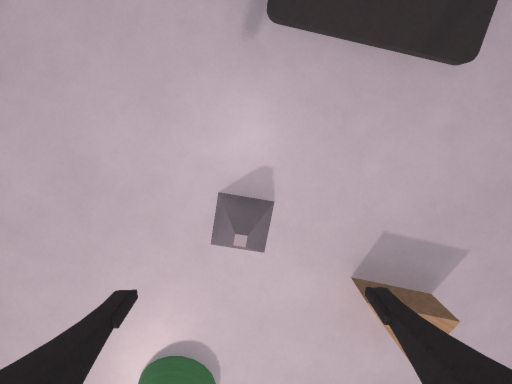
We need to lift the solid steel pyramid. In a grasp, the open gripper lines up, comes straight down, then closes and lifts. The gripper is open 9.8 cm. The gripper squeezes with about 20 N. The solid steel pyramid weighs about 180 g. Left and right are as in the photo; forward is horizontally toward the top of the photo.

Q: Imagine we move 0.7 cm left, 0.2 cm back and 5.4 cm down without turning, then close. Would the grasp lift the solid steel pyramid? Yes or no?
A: No
